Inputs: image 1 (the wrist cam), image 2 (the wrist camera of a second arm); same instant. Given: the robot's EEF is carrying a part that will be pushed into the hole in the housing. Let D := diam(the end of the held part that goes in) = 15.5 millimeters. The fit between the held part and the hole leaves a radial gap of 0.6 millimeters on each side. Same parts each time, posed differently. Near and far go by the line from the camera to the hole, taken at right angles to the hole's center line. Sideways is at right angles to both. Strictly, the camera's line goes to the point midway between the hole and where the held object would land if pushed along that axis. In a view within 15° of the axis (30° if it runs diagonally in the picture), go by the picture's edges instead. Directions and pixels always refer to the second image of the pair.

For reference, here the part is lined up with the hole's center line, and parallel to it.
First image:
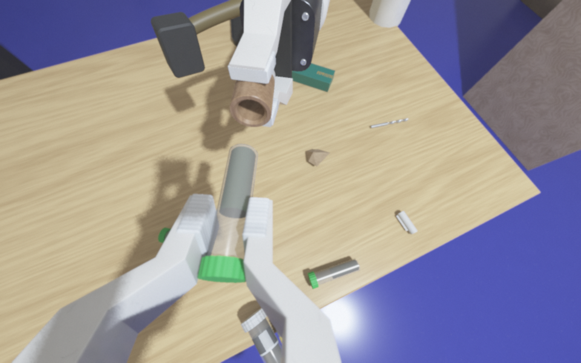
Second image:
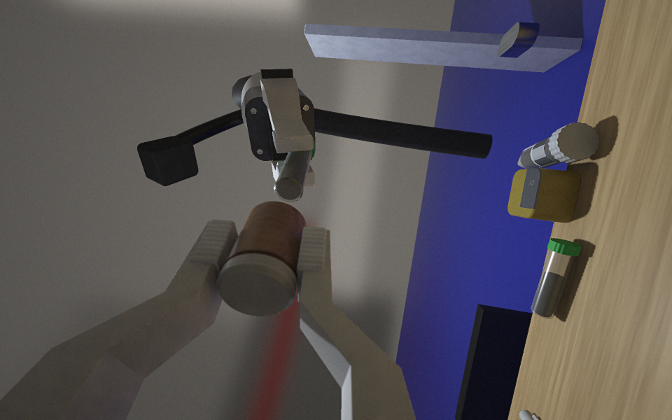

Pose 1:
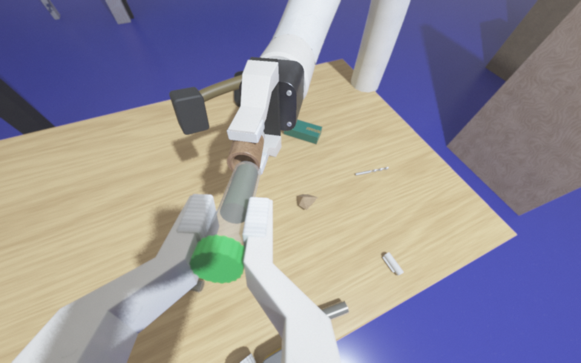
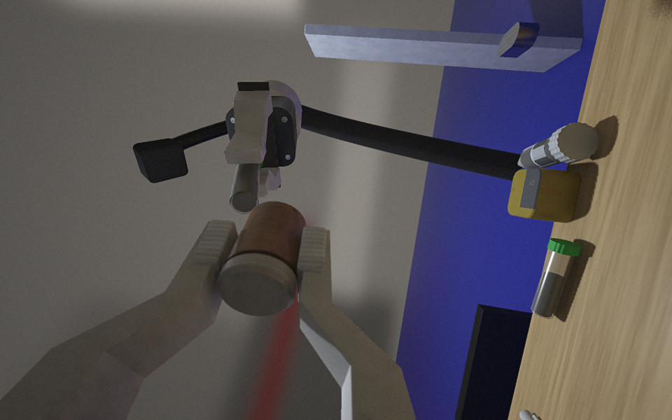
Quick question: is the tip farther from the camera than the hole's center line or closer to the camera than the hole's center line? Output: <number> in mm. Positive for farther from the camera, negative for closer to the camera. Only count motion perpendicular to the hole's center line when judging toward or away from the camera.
20.2
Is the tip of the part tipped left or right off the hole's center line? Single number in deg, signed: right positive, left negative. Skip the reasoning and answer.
12
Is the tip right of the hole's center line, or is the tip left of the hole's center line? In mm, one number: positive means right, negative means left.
-18.5
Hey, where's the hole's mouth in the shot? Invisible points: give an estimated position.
(277, 225)
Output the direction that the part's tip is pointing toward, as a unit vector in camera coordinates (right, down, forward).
[0.21, 0.56, -0.80]

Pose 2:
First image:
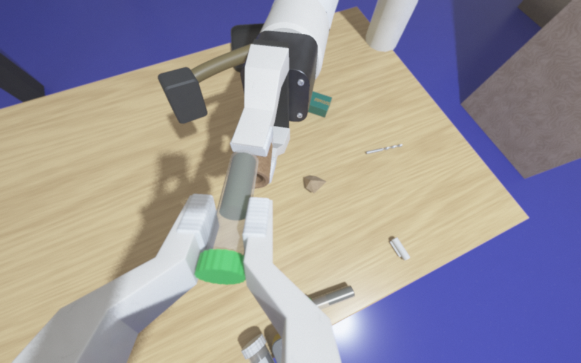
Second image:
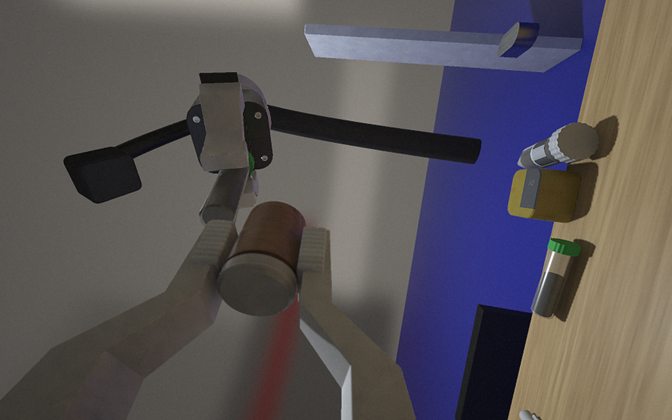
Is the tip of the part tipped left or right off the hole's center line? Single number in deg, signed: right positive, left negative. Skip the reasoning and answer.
8
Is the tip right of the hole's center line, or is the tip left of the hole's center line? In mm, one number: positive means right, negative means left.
-24.0
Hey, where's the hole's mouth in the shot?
(277, 225)
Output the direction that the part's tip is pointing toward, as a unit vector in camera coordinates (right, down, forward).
[0.15, 0.55, -0.82]

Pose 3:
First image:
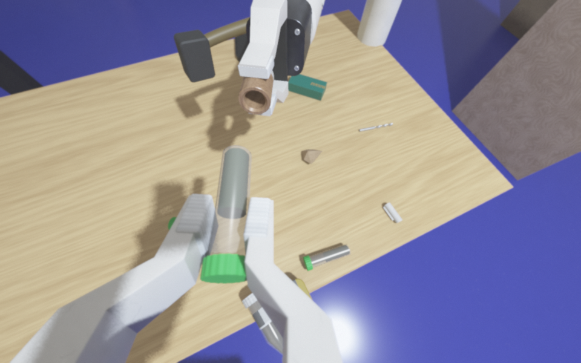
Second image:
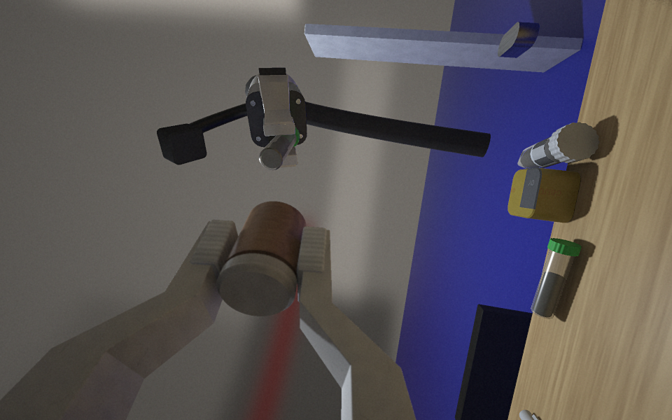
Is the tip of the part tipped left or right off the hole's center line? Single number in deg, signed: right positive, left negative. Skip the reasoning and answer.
-3
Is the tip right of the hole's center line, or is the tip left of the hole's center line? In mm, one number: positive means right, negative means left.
-16.3
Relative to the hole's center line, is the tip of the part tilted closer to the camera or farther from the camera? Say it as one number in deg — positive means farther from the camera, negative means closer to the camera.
-4
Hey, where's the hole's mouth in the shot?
(277, 225)
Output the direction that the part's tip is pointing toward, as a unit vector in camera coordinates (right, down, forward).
[-0.03, 0.49, -0.87]
